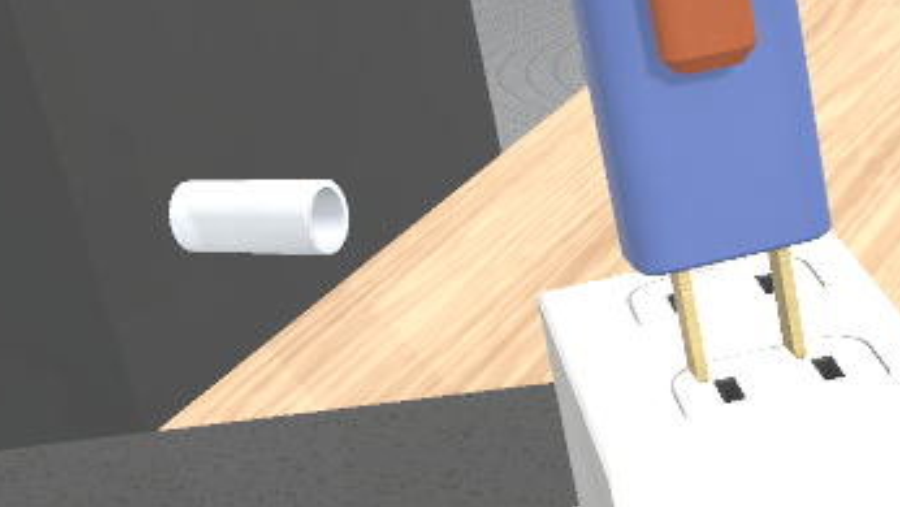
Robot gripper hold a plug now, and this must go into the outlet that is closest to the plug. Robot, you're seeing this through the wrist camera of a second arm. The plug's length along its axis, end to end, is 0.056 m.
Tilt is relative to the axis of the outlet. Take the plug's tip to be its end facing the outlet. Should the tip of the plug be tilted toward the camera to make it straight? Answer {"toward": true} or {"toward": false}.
{"toward": false}
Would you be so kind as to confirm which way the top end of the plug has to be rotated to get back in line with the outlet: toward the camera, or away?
Toward
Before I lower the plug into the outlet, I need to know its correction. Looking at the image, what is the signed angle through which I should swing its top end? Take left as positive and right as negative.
-1.5°
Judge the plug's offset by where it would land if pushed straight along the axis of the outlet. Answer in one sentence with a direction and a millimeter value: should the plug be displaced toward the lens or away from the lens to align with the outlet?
It should be displaced 4.8 mm toward the lens.
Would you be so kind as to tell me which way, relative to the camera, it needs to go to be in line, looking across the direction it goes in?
Toward the camera
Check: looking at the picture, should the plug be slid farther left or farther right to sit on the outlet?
Farther right
